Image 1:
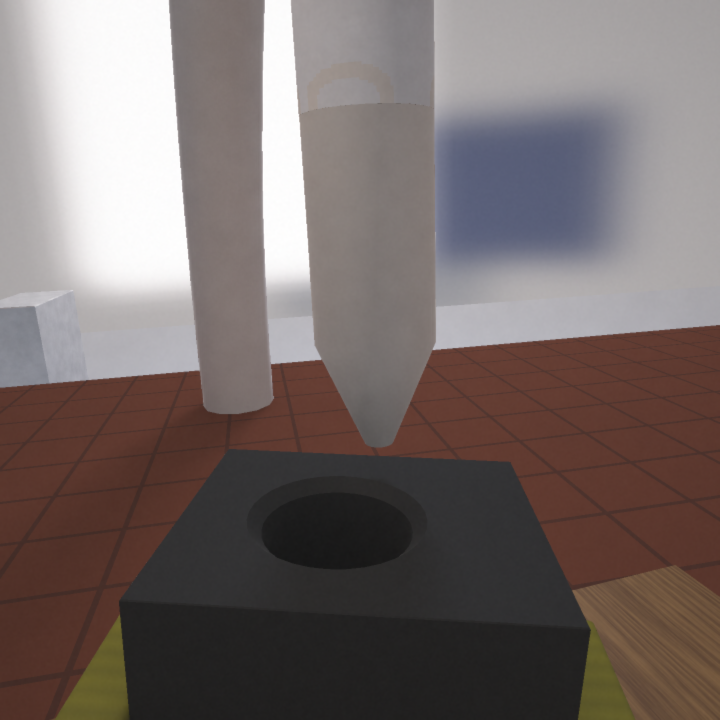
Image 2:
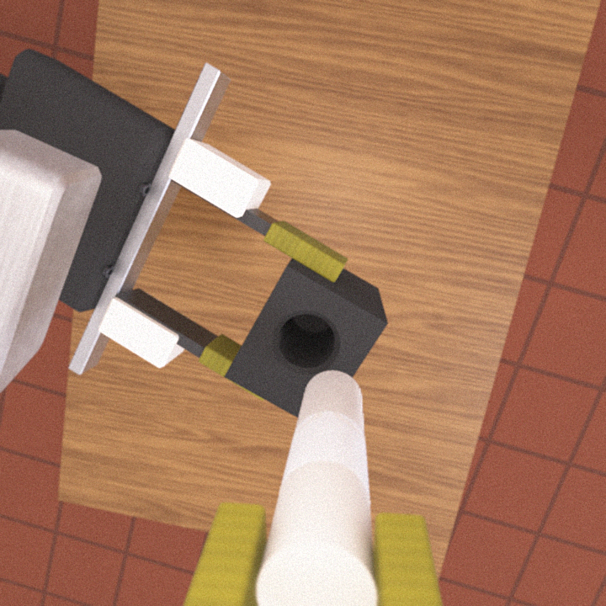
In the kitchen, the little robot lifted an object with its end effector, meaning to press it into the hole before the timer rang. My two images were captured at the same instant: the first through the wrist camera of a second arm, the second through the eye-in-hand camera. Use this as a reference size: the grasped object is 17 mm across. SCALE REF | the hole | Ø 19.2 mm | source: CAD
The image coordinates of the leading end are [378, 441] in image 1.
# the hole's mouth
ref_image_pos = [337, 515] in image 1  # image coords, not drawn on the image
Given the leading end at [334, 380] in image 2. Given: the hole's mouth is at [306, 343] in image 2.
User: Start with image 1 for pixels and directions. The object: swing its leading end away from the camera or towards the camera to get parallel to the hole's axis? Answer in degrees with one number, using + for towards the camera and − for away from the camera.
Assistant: 2.1

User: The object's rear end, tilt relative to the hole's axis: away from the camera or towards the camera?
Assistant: Towards
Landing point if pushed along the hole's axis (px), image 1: [377, 470]
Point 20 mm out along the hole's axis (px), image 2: [300, 366]
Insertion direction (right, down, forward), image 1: [-0.02, 0.97, 0.24]
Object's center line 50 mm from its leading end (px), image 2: [327, 456]
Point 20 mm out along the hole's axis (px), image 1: [340, 362]
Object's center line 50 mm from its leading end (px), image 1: [364, 68]
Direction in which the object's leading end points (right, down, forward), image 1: [0.04, 0.96, 0.28]
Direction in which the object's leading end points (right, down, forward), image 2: [0.09, -0.18, 0.98]
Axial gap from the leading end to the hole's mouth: 0.47 cm
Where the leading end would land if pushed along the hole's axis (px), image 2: [334, 374]

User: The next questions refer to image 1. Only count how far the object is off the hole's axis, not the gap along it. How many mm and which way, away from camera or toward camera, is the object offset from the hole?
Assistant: 13.5 mm away from the camera.

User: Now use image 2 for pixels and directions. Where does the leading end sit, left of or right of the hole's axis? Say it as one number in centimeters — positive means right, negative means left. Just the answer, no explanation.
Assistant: 1.10

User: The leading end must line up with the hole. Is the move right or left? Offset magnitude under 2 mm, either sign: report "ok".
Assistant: Left
